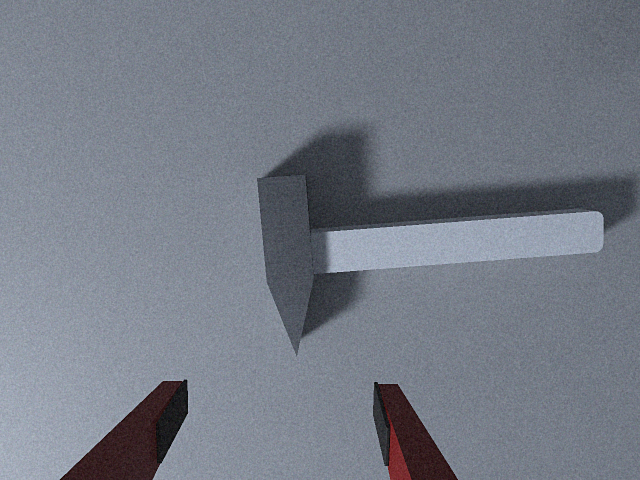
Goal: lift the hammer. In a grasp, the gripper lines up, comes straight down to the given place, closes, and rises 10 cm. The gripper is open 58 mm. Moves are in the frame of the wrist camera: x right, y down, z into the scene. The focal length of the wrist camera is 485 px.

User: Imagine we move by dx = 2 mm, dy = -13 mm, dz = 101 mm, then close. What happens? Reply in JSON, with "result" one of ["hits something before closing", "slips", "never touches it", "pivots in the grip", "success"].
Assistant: {"result": "never touches it"}

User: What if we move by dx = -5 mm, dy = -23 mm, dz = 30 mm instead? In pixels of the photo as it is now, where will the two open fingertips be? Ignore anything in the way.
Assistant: [197, 309] and [352, 312]

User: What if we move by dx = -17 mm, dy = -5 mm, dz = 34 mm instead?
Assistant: [168, 354] and [319, 356]
